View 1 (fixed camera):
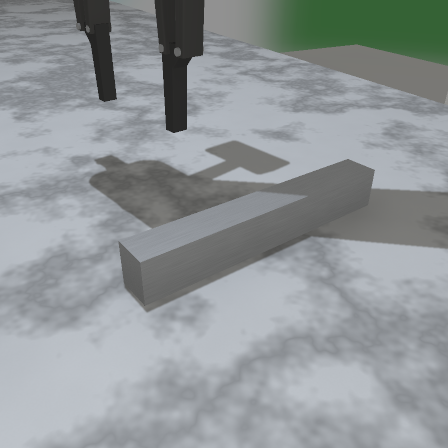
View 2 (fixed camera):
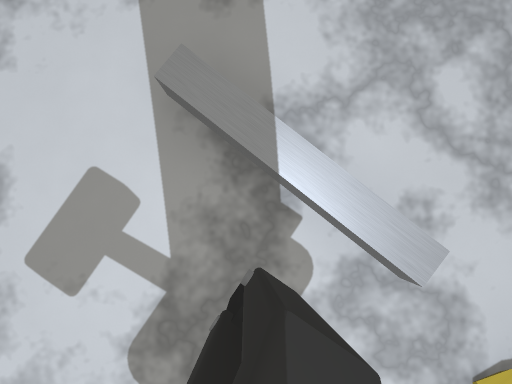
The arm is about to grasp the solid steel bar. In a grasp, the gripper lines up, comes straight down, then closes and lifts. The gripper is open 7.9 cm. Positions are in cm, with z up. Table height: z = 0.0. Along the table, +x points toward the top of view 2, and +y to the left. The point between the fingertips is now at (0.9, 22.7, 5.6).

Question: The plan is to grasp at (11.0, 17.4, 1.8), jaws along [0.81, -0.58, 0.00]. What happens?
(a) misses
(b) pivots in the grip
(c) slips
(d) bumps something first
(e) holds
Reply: e
